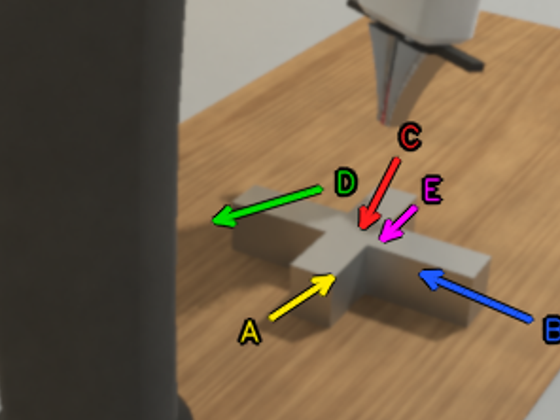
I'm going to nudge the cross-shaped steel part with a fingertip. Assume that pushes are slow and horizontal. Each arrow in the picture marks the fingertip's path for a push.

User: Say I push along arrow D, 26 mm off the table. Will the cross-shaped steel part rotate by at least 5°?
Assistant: Yes.

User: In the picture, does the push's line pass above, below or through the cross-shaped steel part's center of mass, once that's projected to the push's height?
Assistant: Above it

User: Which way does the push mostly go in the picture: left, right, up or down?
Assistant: left

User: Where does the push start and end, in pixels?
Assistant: From (319, 189) to (216, 220)
